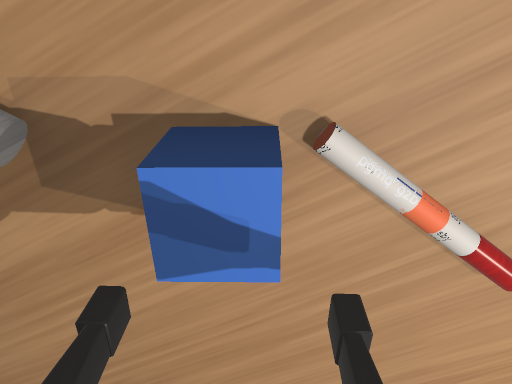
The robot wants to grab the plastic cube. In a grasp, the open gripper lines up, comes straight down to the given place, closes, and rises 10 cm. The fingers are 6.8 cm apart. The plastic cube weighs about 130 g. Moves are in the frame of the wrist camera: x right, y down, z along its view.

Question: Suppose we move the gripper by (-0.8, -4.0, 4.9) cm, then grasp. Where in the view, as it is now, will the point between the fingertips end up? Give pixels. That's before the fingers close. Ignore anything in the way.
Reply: (219, 188)

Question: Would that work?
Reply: Yes.

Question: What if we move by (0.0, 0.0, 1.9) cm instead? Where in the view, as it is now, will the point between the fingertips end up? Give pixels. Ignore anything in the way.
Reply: (232, 290)

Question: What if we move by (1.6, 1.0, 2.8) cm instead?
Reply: (272, 306)

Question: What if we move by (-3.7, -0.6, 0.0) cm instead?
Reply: (118, 287)

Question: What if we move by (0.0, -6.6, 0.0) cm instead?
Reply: (228, 110)

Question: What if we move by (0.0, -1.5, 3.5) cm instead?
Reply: (234, 246)

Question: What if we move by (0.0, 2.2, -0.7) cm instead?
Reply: (226, 382)

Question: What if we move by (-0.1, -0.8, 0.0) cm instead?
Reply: (226, 283)
